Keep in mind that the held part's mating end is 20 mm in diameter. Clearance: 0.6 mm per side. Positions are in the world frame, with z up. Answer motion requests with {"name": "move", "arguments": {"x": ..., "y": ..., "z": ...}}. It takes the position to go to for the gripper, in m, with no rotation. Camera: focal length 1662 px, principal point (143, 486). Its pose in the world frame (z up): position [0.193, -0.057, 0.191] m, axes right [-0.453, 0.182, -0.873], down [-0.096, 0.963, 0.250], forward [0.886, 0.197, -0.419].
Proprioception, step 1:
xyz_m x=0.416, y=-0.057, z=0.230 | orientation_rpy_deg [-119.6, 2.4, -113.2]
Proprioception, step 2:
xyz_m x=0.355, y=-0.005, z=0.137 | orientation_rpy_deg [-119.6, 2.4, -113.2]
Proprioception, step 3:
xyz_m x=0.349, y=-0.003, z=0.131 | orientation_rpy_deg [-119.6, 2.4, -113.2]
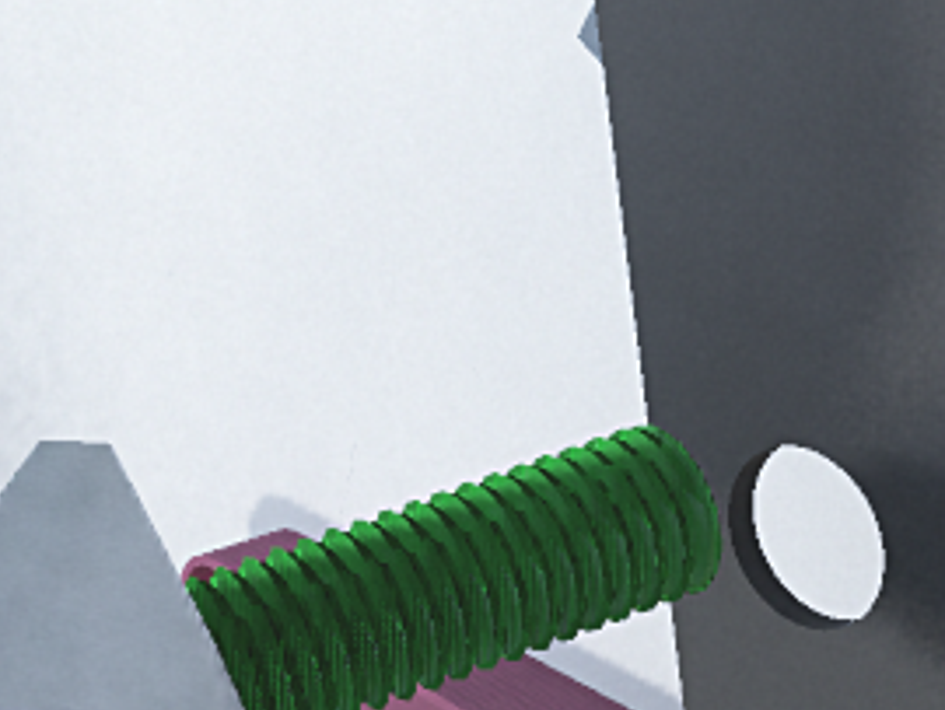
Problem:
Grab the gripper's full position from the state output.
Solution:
x=0.349, y=-0.003, z=0.131
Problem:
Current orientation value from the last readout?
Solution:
[-119.6, 2.4, -113.2]
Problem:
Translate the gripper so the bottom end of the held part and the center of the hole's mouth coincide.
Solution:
{"name": "move", "arguments": {"x": 0.343, "y": 0.004, "z": 0.118}}
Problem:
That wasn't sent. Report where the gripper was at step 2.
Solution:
x=0.355, y=-0.005, z=0.137
